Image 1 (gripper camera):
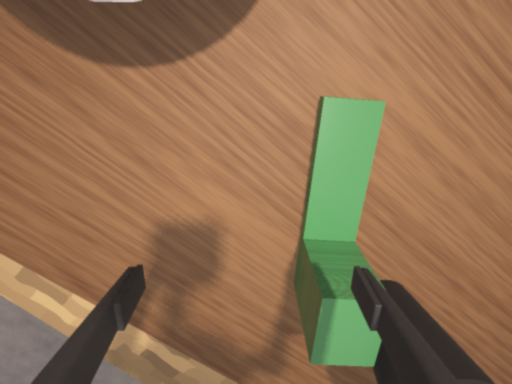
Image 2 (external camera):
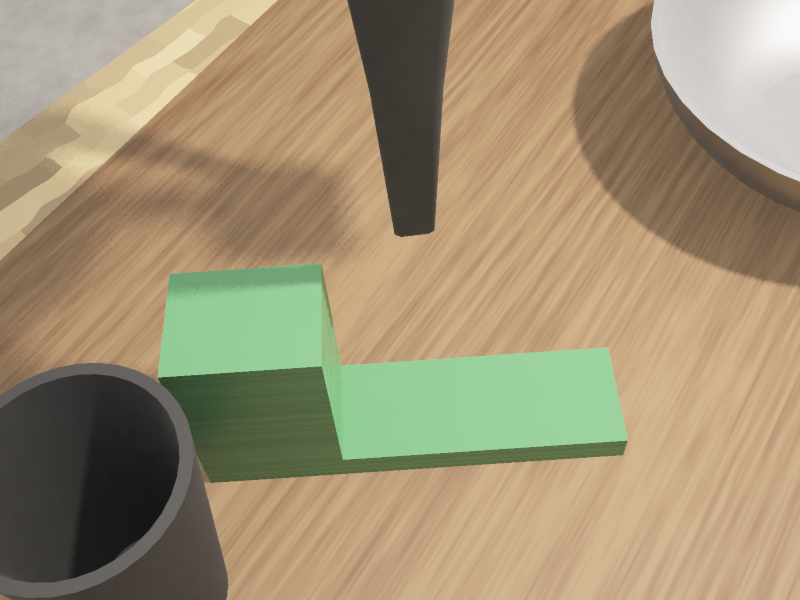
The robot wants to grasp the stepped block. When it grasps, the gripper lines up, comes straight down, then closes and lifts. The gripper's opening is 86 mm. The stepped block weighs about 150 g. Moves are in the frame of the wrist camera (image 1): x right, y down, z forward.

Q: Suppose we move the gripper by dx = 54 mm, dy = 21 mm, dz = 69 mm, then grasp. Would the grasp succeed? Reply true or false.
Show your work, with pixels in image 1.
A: Open fingertips: (268, 278) and (400, 279)
Their height above the table: 36 mm
Way in: clear.
The fingers overlap it by 35 mm from their tips.
Width at the pads: 37 mm
Once gripped, the pads press on it head-on.
Weight: about 150 g
Center of mass: (334, 262), 8 mm horizontally from the middle of where it's gripped
The pads can hold that.
Answer: true

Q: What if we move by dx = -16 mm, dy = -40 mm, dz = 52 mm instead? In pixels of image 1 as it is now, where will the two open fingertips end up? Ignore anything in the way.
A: (151, 182) and (297, 184)

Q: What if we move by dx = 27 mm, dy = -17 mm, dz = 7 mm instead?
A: (211, 231) and (407, 233)

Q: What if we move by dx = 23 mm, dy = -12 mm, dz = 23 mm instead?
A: (209, 237) and (383, 239)
